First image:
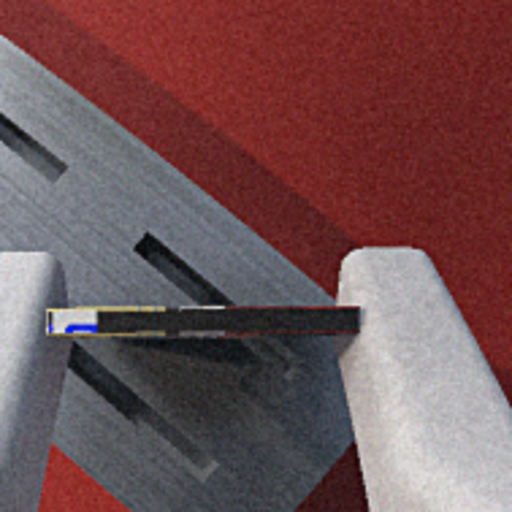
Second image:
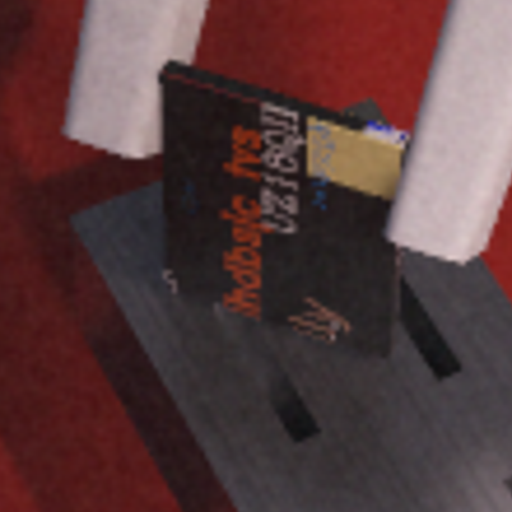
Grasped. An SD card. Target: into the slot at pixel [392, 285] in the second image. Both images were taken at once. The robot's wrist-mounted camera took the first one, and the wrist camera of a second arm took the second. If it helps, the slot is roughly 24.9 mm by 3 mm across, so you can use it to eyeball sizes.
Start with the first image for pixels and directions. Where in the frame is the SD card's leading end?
[202, 329]
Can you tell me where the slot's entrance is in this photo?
[131, 406]
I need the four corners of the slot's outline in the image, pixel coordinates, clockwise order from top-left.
[62, 330], [218, 464], [202, 483], [47, 349]
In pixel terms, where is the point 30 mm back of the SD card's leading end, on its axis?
[203, 321]
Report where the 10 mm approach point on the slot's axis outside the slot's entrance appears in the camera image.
[123, 409]
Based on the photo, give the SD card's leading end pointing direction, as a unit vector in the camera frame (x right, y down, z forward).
[0.06, 0.01, 1.00]
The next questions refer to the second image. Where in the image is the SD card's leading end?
[281, 317]
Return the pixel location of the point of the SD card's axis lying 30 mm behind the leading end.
[283, 116]
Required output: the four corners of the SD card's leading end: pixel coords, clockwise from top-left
[175, 273], [396, 346], [389, 361], [166, 288]
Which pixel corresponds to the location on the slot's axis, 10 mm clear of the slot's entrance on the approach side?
[395, 226]
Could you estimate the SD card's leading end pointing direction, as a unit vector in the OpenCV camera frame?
[-0.07, 0.68, 0.73]
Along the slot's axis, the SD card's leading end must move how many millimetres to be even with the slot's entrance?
1.8 mm
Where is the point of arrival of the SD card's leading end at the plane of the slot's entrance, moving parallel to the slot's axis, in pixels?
[281, 328]
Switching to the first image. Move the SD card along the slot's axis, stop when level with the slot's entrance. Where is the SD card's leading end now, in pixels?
[202, 330]
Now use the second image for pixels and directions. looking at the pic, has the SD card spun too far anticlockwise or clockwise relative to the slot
anticlockwise
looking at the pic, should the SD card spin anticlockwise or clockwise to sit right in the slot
clockwise
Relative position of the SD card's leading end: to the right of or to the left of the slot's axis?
left
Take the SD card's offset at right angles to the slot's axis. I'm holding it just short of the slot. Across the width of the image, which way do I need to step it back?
To the right.
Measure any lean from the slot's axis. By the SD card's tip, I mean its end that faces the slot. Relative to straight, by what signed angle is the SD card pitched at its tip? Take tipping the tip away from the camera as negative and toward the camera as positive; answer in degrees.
+3°
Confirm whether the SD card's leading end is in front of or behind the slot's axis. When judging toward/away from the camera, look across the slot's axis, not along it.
in front
